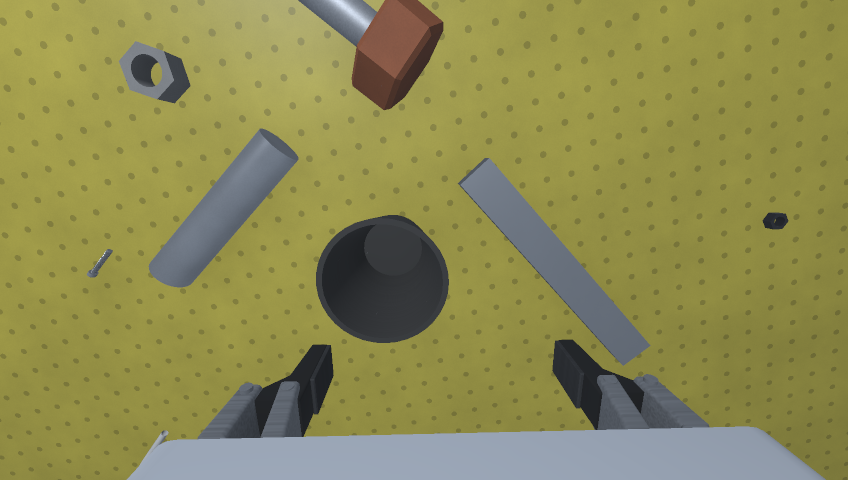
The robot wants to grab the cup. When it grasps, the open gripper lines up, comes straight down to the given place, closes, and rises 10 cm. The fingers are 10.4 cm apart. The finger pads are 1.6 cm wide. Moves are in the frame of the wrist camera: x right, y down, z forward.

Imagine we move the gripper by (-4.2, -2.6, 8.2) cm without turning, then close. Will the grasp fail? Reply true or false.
false

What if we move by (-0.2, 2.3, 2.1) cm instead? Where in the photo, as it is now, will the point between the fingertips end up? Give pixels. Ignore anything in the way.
(437, 385)

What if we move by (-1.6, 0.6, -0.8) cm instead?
(408, 376)
